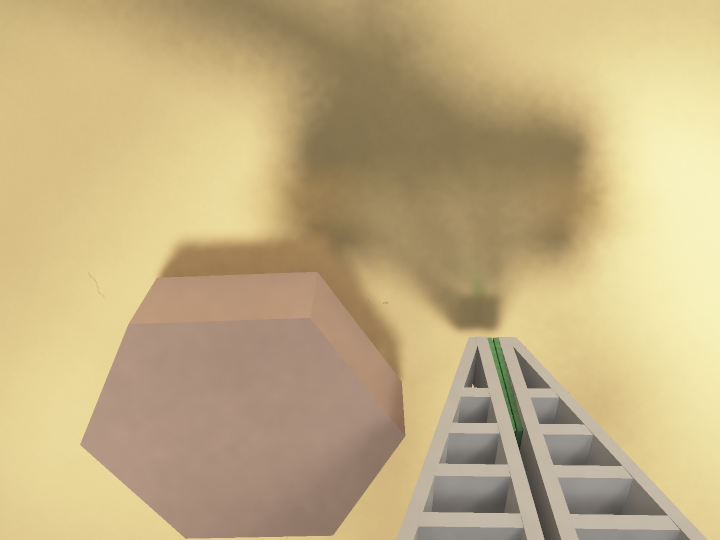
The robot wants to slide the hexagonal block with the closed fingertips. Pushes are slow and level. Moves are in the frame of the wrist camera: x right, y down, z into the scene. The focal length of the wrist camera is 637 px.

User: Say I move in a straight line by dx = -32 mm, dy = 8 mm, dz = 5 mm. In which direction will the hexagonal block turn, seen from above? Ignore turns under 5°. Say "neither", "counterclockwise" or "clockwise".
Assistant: neither

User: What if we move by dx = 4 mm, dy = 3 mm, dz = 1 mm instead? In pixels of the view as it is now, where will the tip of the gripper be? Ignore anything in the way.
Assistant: (507, 369)

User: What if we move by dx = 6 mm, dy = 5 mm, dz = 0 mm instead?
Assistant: (515, 376)

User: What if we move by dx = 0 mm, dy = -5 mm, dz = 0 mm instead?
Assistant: (490, 334)
